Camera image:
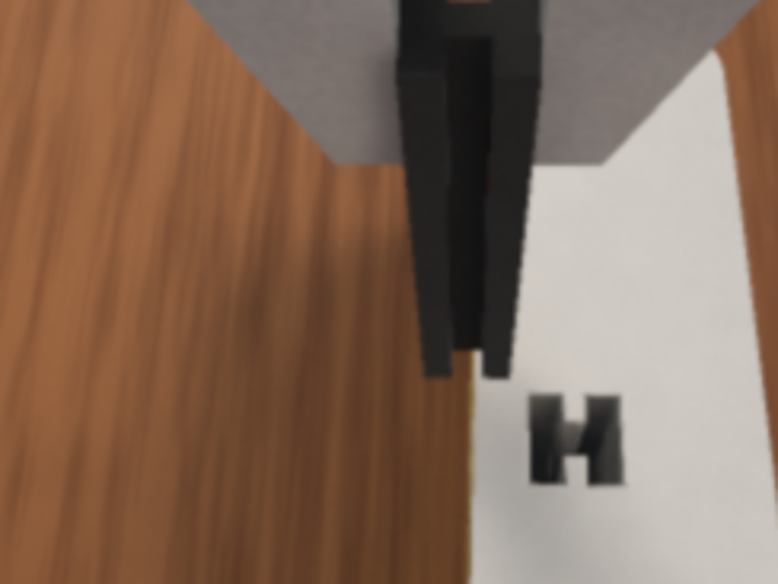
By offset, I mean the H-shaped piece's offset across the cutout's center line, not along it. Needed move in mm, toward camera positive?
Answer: 7.6 mm
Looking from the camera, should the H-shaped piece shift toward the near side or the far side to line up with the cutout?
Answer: Near side
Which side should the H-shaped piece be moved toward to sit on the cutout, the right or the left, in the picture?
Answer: right
